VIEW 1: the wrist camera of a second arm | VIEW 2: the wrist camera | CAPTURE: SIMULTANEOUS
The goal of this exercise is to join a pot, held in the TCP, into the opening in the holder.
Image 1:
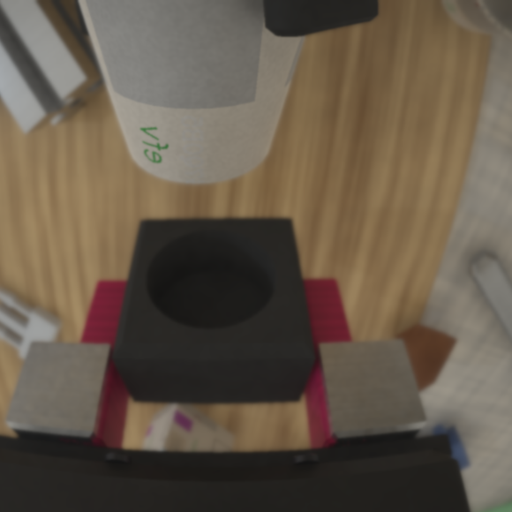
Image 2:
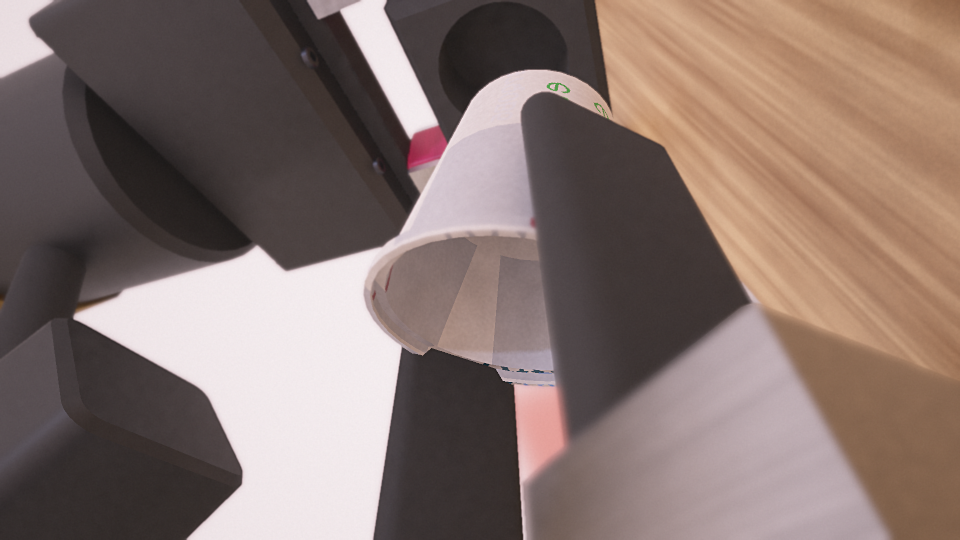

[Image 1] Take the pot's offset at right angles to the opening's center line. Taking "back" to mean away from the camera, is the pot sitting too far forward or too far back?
too far back

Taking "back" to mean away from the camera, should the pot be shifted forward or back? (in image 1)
forward

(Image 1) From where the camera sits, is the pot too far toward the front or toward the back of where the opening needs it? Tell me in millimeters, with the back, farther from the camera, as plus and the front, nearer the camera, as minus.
+8.0 mm

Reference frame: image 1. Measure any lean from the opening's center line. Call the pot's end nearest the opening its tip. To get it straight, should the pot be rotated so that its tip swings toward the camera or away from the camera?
Toward the camera

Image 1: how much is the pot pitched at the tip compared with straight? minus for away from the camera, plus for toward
-6.6°

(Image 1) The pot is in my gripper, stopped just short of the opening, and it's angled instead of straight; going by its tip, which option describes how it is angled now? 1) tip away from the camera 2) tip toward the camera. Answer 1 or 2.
1

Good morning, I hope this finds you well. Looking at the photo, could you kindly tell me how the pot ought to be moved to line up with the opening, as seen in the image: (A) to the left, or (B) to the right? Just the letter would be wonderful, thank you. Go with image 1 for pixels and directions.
B

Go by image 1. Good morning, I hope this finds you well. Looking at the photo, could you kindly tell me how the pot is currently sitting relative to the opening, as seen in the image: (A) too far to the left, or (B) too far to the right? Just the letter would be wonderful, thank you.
A

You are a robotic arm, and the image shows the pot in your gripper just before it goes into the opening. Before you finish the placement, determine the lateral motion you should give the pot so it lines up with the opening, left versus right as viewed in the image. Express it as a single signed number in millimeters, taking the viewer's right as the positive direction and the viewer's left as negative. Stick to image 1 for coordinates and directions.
+0.8 mm

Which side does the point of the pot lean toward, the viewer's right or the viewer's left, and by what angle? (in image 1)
The viewer's left, 1.8°

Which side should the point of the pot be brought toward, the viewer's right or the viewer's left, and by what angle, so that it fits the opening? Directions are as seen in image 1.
The viewer's right, 1.8°

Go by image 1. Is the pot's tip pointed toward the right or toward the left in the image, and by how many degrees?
Toward the left, 1.8°
